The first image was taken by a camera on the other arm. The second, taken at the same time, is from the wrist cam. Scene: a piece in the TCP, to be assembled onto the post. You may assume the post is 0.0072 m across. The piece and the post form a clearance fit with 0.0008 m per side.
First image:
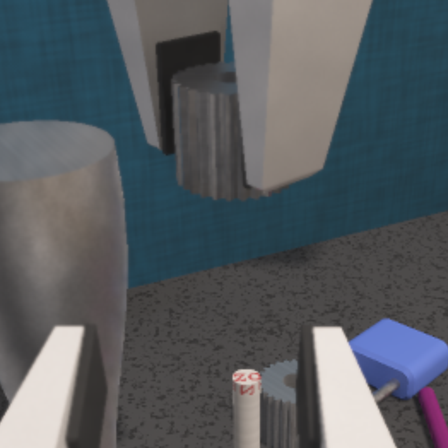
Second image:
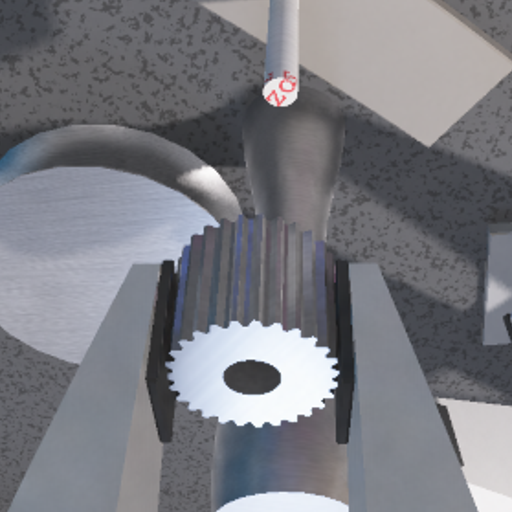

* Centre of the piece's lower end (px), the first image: (235, 177)
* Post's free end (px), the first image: (246, 376)
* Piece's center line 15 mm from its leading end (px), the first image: (234, 108)
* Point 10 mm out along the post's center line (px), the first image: (246, 343)
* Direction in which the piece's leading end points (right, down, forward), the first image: [0.01, 0.81, 0.58]
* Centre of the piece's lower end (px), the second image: (256, 272)
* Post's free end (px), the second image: (280, 92)
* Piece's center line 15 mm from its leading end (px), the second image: (253, 344)
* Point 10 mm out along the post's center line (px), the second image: (279, 120)
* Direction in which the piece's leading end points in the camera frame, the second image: [0.00, -0.76, 0.65]
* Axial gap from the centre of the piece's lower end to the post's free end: 52.0 mm
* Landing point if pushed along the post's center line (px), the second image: (267, 93)
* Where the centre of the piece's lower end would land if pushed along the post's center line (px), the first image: (238, 372)
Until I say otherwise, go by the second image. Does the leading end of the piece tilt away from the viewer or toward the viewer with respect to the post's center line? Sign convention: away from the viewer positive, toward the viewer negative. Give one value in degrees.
0
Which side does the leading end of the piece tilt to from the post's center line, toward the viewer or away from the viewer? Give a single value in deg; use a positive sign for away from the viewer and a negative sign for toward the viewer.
0
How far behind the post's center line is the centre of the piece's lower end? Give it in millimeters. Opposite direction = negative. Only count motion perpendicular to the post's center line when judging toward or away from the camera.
0.4
